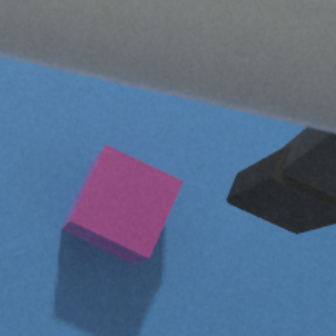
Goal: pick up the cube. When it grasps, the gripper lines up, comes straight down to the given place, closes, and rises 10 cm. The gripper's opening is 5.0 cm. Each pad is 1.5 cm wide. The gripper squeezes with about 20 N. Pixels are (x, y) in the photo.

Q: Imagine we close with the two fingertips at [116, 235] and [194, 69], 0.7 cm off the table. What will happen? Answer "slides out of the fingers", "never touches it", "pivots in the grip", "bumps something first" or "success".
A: bumps something first
